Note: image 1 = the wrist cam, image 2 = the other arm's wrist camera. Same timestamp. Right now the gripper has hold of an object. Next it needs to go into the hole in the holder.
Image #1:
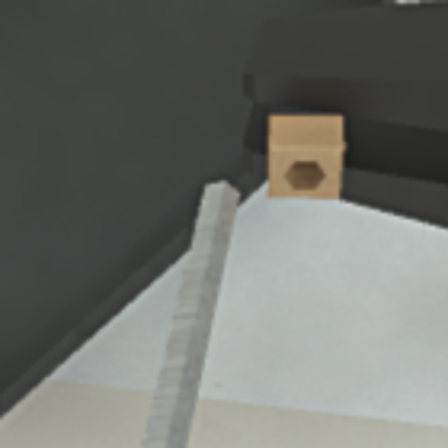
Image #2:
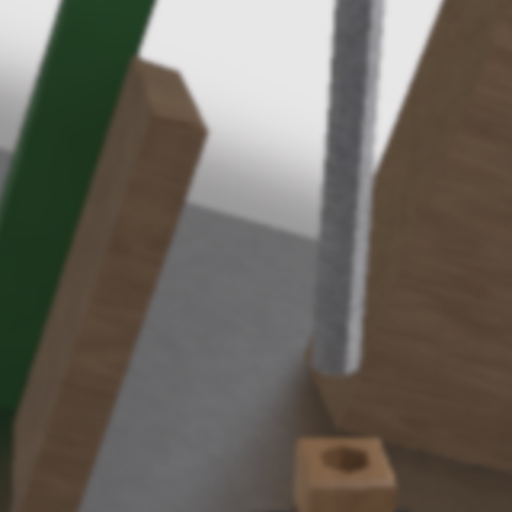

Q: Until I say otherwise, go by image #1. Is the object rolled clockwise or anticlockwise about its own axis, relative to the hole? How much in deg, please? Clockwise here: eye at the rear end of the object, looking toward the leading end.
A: Anticlockwise, 18°
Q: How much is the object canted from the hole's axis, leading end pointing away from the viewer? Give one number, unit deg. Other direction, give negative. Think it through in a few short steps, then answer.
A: If it were straight, the object would be seen about 39° from end-on
It's seen about 39° from end-on
Its rear end leans 39 - 39 = 0°
Final answer: 0
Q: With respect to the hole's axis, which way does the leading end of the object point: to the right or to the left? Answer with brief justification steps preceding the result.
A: Leading end at (221, 195)
30 mm back along its center line: (178, 382)
If it were straight, that would be at (208, 388)
The difference has a component of 29.6 px to the left
At about 10.2 px/mm, that's 29.6 / 10.2 = 2.9 mm
Its rear end leans asin(2.9 / 30) = 6° that way, so its leading end points to the right
Final answer: Right
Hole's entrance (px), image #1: (304, 175)
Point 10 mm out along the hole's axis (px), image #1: (305, 231)
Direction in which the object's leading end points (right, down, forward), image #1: [0.25, -0.64, 0.72]
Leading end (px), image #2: (334, 369)
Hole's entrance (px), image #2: (345, 459)
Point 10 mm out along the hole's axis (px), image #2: (353, 359)
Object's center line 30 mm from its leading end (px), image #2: (356, 55)
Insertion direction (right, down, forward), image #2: [-0.05, 0.93, 0.36]
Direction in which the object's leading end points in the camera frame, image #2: [-0.05, 0.96, 0.27]
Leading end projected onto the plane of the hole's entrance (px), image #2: (331, 409)
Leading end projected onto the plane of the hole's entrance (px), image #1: (222, 172)
